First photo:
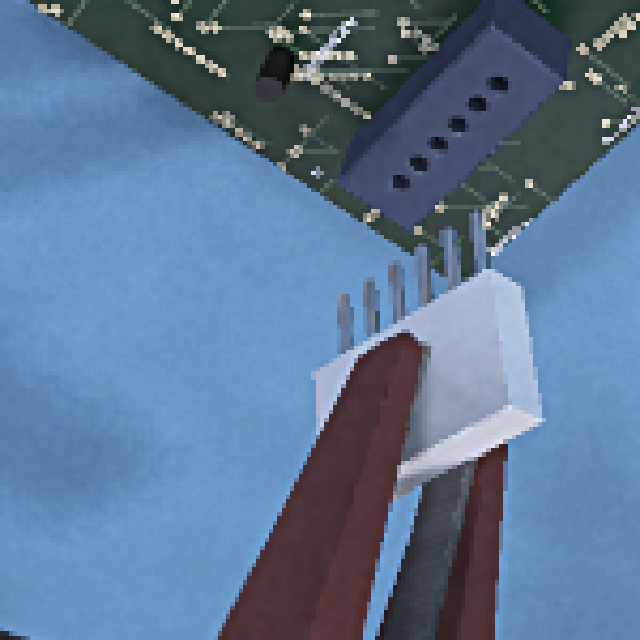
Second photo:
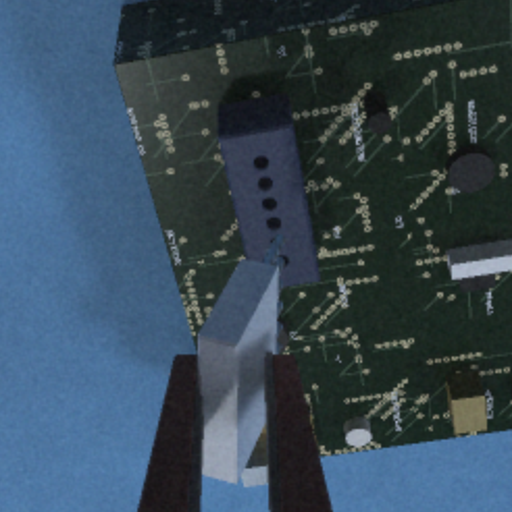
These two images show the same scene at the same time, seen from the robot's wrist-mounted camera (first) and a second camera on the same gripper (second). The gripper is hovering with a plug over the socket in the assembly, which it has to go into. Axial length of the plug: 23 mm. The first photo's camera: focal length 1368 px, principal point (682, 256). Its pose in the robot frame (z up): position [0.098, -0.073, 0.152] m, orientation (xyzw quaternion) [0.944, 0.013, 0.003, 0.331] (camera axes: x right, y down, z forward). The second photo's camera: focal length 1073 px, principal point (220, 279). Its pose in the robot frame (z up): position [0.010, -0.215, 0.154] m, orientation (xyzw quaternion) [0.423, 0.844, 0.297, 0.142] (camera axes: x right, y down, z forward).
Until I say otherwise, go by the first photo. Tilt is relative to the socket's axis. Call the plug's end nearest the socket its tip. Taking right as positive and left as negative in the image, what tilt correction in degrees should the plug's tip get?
16°
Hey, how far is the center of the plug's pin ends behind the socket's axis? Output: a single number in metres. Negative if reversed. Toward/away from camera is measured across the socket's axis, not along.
0.001
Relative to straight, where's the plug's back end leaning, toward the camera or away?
It's leaning away from the camera.
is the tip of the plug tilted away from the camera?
no
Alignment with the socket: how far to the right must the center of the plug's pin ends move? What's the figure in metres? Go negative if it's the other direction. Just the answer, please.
0.001
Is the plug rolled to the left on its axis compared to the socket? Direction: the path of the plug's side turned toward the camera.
no
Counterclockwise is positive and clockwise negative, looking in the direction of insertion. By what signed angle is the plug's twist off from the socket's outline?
-11°
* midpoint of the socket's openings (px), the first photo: (447, 135)
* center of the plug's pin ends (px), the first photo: (408, 258)
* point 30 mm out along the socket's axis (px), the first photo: (402, 319)
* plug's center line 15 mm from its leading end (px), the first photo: (422, 391)
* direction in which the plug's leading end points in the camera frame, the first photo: [-0.20, -0.81, 0.56]
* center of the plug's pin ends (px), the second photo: (278, 294)
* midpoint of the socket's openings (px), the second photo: (271, 214)
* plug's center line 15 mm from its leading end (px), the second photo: (240, 370)
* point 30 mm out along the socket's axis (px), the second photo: (283, 356)
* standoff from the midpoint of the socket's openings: 0.020 m
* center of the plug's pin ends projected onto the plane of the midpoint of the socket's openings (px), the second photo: (271, 205)
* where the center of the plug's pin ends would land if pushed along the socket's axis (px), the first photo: (437, 143)
